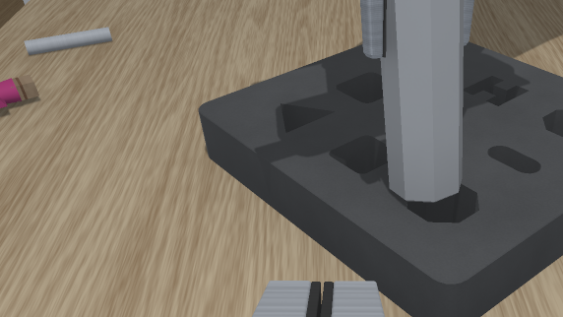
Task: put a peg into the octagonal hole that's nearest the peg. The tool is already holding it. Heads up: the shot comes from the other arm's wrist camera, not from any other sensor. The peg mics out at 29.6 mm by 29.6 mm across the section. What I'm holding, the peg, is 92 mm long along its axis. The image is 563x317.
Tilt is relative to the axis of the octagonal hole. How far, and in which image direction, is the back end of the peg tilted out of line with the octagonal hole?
4° to the left
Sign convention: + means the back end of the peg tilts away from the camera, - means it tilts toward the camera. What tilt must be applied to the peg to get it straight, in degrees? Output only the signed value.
-5
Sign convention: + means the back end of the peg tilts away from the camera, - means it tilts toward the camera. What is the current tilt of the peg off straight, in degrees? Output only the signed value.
+5
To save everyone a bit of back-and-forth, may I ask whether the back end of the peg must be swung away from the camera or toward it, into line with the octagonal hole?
Toward
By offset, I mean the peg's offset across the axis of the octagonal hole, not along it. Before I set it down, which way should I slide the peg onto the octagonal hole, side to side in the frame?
Right
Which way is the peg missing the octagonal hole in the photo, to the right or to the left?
It's missing it to the left.
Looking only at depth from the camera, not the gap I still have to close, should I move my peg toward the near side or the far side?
Toward the near side.
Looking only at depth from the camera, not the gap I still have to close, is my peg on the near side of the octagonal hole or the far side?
It's on the far side.
